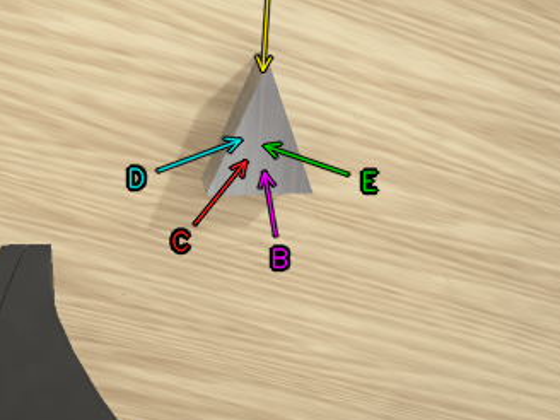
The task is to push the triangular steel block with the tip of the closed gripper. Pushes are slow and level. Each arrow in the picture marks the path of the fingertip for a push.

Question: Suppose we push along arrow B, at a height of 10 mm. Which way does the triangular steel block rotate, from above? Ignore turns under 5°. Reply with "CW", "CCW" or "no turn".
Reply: no turn
